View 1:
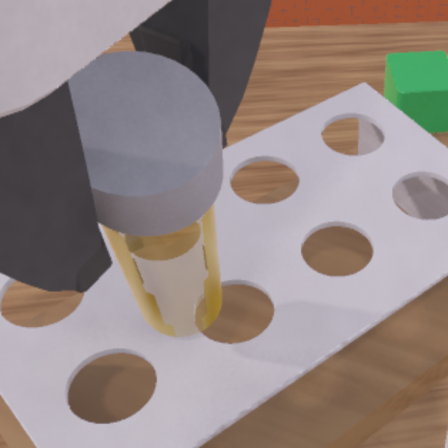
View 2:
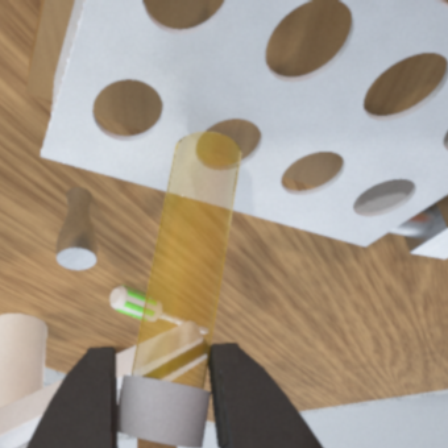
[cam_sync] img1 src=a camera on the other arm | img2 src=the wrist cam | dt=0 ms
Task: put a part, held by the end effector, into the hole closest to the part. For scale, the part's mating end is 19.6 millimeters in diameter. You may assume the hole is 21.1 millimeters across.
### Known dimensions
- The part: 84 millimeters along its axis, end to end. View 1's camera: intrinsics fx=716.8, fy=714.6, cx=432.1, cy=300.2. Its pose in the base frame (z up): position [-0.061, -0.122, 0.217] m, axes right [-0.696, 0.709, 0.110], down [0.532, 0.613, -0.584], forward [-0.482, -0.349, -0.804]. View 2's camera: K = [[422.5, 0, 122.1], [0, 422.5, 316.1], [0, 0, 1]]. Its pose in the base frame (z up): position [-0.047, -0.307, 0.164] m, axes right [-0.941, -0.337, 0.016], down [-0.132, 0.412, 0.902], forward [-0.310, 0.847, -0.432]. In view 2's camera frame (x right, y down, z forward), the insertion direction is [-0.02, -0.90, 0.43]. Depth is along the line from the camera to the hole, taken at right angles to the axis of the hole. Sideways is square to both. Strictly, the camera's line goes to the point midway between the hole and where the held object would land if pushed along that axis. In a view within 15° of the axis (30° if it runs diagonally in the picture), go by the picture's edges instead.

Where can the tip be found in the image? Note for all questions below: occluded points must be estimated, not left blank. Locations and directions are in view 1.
(181, 300)
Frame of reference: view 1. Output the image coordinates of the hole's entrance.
(234, 310)
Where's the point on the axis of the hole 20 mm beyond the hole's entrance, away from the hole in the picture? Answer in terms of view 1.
(225, 264)
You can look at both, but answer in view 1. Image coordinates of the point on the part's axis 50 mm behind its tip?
(160, 219)
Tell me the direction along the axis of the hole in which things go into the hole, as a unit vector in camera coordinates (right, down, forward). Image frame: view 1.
[-0.11, 0.58, 0.80]
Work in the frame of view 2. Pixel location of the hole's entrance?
(228, 146)
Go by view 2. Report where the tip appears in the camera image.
(208, 150)
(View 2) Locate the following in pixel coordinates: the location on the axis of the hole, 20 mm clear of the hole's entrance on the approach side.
(236, 194)
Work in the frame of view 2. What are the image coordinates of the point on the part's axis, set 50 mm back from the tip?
(179, 312)
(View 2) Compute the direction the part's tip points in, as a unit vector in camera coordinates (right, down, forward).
[0.20, -0.96, 0.18]
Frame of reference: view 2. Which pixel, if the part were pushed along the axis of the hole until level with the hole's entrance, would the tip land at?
(204, 125)
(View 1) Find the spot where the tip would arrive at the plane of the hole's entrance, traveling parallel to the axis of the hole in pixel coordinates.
(188, 323)
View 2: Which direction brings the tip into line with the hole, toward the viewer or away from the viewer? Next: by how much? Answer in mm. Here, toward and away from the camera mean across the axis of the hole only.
away, 10.4 mm
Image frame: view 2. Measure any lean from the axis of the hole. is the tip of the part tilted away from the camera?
no
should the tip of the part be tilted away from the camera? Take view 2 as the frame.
yes
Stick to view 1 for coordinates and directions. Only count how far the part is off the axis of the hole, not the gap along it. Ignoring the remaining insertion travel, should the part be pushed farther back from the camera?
Yes.
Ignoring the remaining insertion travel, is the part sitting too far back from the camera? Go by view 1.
No.
